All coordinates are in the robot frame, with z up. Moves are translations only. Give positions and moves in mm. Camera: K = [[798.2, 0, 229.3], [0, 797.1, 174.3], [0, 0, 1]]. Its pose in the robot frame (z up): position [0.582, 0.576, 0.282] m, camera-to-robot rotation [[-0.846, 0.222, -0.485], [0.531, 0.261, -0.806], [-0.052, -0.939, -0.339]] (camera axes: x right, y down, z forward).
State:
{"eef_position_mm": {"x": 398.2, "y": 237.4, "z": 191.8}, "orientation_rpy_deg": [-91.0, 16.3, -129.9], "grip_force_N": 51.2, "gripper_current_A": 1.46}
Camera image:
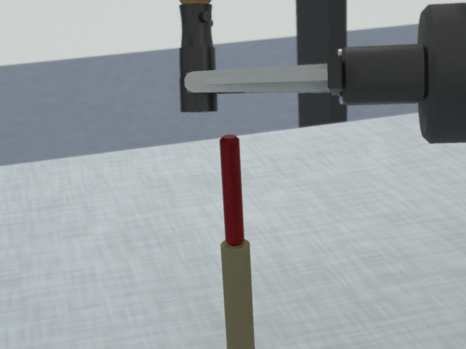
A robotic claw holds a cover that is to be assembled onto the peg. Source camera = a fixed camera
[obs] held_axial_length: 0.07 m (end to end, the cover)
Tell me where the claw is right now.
{"x": 398.2, "y": 237.4, "z": 191.8}
